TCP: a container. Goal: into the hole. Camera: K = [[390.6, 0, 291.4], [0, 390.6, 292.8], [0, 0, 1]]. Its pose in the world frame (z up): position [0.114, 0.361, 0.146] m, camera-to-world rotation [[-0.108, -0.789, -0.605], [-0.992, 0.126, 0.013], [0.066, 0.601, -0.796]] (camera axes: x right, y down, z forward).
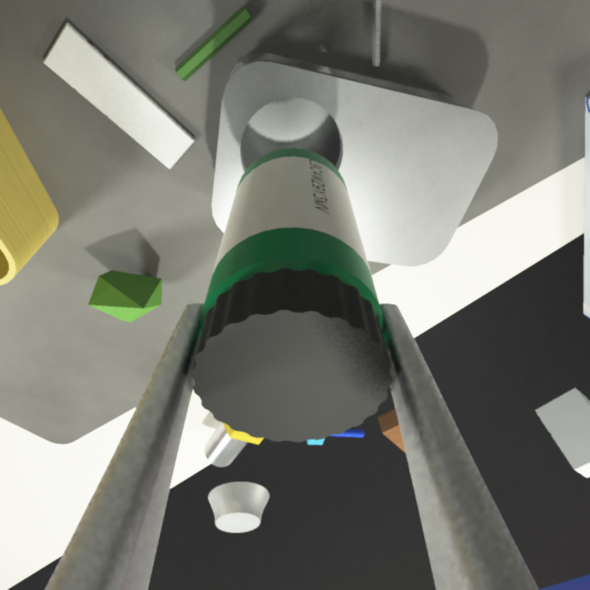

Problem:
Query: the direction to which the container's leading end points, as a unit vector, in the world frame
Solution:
[0.00, -0.07, -1.00]

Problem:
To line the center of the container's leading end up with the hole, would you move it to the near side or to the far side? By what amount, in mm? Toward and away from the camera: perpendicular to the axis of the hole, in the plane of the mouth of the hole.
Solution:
7.2 mm to the near side

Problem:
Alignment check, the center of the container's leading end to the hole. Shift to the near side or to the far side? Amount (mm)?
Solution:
7.2 mm to the near side

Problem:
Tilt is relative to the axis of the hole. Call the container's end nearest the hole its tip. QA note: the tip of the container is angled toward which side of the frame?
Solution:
Right

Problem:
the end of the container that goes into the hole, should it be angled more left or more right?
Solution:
left

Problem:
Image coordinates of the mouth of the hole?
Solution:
[291, 154]

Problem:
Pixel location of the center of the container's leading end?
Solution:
[291, 203]

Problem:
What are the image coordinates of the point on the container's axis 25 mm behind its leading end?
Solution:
[291, 238]

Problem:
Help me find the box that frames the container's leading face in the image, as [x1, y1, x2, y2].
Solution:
[241, 152, 341, 246]

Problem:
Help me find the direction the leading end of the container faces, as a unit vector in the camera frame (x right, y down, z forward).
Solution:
[0.00, -0.61, 0.79]

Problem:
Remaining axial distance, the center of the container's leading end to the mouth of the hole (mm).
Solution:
29.9 mm

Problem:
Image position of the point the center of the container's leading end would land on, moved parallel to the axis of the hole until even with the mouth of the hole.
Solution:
[287, 172]

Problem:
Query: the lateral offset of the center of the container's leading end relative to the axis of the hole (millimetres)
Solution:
7.9
